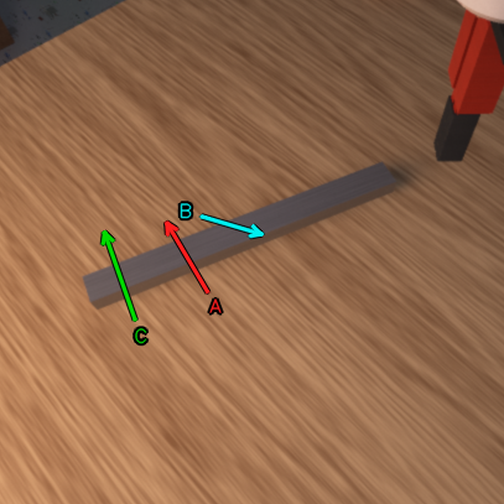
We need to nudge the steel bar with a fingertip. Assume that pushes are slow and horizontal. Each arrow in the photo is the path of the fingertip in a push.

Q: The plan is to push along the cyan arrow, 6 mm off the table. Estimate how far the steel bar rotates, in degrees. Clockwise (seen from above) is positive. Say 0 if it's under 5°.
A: 0
